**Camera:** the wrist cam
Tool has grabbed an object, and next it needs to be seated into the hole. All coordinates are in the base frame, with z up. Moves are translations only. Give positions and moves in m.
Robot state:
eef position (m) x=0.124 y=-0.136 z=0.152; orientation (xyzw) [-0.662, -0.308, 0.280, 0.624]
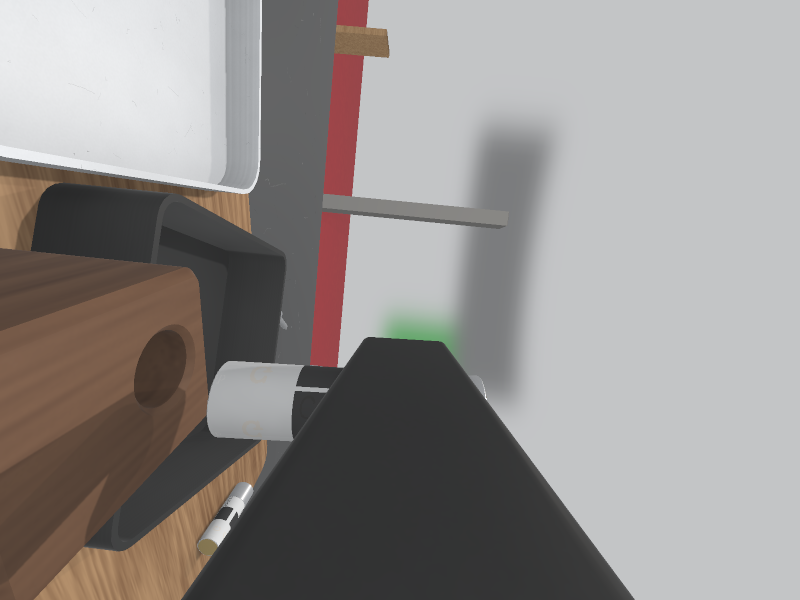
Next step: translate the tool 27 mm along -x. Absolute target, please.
x=0.097 y=-0.136 z=0.152

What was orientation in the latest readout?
[-0.662, -0.308, 0.280, 0.624]
